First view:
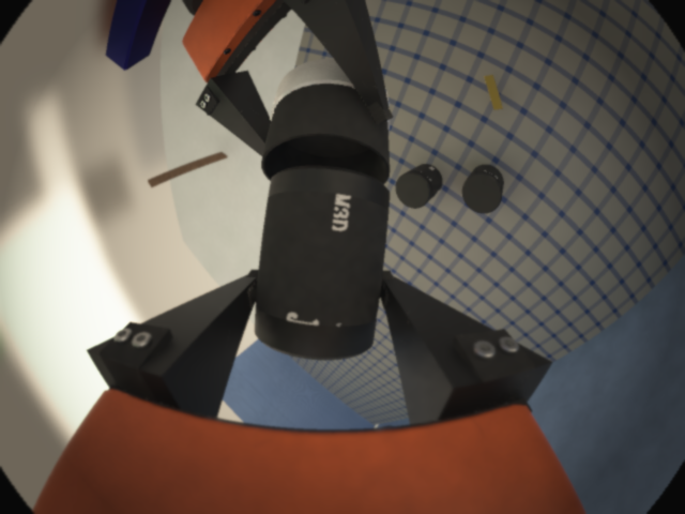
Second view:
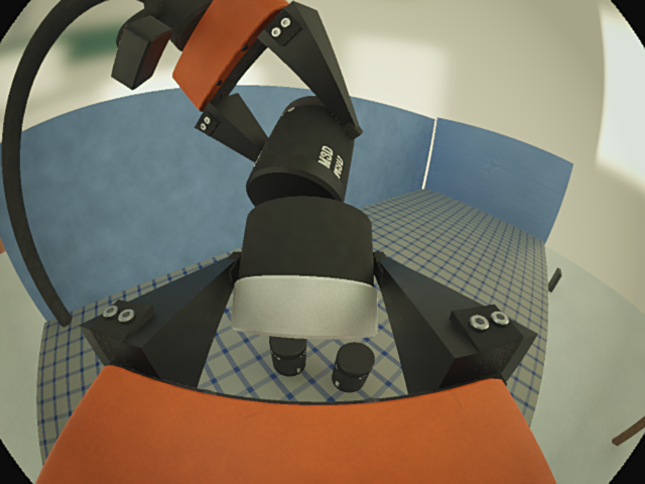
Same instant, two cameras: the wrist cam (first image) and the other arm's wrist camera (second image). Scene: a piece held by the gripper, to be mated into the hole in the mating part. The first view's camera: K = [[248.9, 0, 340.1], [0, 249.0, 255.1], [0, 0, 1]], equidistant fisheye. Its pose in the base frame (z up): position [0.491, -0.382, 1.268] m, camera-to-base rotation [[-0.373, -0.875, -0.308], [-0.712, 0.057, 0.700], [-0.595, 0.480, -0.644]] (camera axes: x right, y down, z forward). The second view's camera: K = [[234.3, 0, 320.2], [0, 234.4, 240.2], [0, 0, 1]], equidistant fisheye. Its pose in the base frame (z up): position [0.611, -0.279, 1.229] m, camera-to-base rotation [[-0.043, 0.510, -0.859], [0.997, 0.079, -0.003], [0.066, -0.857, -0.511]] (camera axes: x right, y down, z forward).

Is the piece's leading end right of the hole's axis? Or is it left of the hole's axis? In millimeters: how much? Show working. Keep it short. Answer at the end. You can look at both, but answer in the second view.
Leading end at (292, 204), hole at (308, 228)
Gap along the axis ≈ 12.9 mm
Pushed straight in, it lands at (290, 224)
Its miss has a component of 18.9 px left
Scale that way ≈ 1.77 px/mm
Offset = 18.9 / 1.77 = 10.7 mm
=> Left, 10.7 mm
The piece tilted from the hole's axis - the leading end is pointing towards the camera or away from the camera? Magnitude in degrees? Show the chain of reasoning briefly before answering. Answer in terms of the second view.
Leading end at (292, 204)
50 mm back along its center line: (310, 147)
If it were straight, that would be at (298, 142)
The difference has a component of 3.4 px away from the camera
At about 0.97 px/mm, that's 3.4 / 0.97 = 3.5 mm
Its back end leans asin(3.5 / 50) = 4° that way, so its leading end points towards the camera
=> Towards, 4°
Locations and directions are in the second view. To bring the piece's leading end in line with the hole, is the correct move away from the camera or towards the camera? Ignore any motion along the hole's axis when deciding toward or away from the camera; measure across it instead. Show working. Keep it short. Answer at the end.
The second view: leading end at (292, 204), hole at (308, 228)
The first view: leading end at (330, 186), hole at (324, 173)
Let g be the gap along the axis, d the offset away from the second view's camera, and s the offset to the right in the second view
s ≈ -10.6 mm
In the second view it looks 13.4 mm out along the axis: 0.92 g - 0.39 d - 0.02 s = 13.4
In the first view it looks 3.3 mm across the axis (right is positive): 0.82 d - 0.57 s = 3.3
Solving: g = 12.9 mm, d = -3.3 mm
=> Away
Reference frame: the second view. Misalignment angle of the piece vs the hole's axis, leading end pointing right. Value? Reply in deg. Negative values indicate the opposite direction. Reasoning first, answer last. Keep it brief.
Leading end at (292, 204)
50 mm back along its center line: (310, 147)
If it were straight, that would be at (298, 142)
The difference has a component of 12.5 px right
At about 1.44 px/mm, that's 12.5 / 1.44 = 8.7 mm
Its back end leans asin(8.7 / 50) = 10° that way, so its leading end points left
=> -10
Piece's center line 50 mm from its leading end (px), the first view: (318, 287)
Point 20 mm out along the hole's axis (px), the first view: (322, 206)
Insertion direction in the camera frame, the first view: [0.05, -0.98, 0.19]
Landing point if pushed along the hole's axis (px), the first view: (332, 164)
